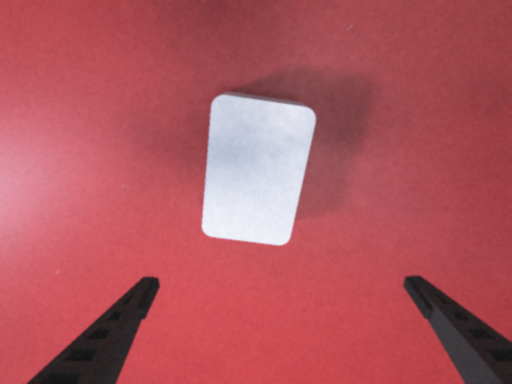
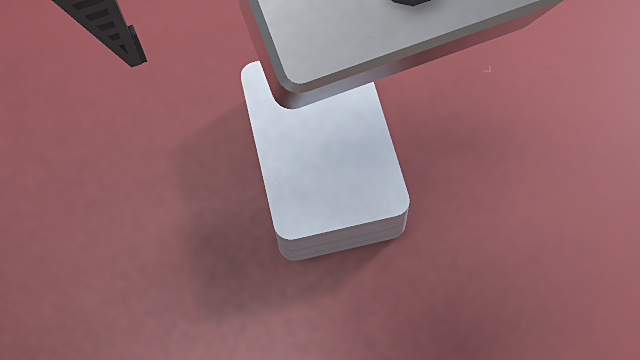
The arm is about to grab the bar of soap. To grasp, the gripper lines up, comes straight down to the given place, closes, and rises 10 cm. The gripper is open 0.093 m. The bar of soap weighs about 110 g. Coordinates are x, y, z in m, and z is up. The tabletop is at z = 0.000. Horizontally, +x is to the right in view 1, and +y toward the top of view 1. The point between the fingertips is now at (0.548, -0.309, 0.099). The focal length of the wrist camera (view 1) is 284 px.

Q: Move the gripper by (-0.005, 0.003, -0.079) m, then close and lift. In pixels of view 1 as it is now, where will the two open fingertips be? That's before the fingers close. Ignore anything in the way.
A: (191, 192) and (338, 191)

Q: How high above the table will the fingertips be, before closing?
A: 0.020 m

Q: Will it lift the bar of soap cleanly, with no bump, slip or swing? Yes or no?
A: Yes
